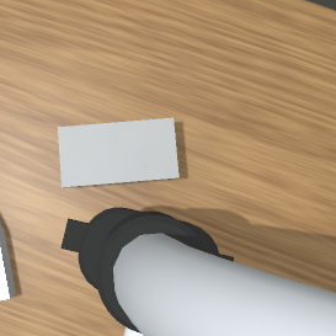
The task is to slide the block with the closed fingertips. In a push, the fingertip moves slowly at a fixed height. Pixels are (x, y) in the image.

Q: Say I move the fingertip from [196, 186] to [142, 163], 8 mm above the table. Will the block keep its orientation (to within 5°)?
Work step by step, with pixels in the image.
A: In the image, it goes mostly left.
The center of mass is at [118, 153].
The push's line passes through the center of mass.
Pushing left, through the center of mass, slides it with almost no turn.
Answer: Yes
